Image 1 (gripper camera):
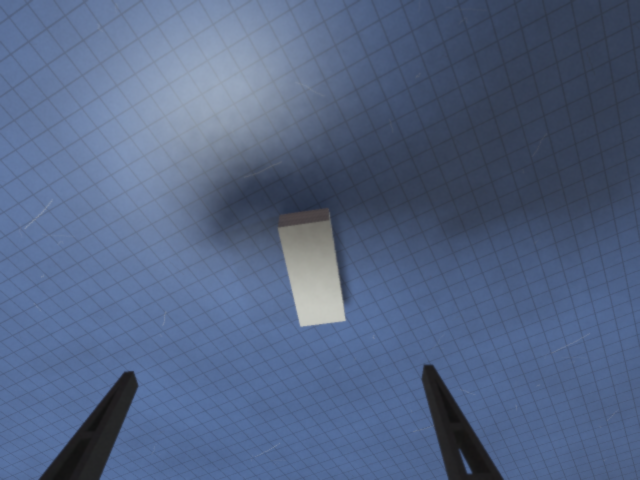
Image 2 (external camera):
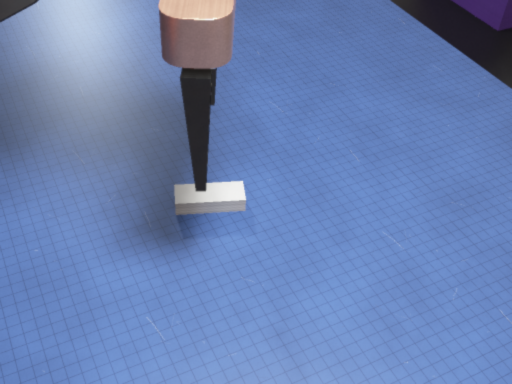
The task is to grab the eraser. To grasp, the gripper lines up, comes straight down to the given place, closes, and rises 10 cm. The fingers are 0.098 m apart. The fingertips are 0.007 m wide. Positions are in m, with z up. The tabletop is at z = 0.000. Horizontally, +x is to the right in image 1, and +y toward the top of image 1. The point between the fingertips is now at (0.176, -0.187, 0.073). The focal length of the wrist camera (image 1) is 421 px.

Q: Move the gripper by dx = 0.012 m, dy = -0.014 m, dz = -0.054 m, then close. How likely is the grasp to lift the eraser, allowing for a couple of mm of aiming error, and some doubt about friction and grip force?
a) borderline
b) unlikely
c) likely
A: b
